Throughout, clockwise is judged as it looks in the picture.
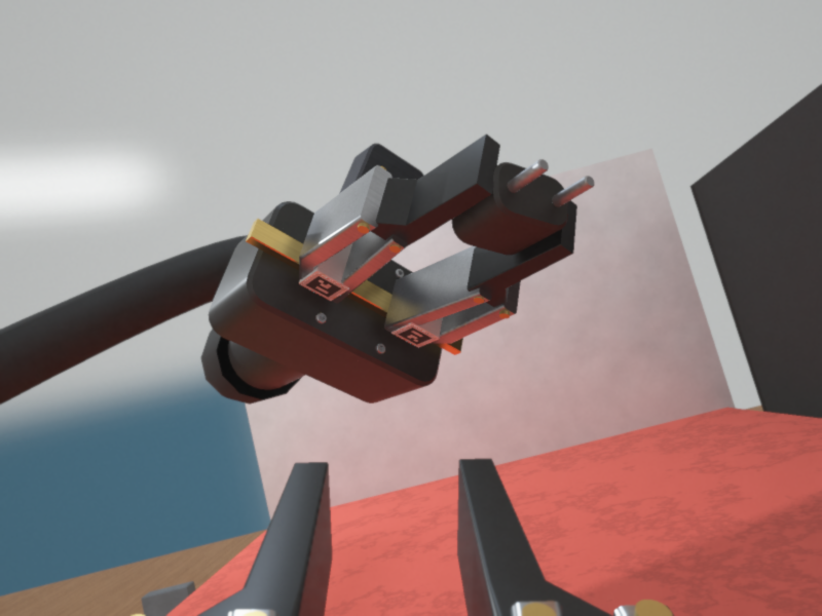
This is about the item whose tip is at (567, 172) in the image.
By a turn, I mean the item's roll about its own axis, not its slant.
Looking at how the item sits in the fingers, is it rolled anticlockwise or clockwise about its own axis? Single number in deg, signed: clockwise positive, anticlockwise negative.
-14
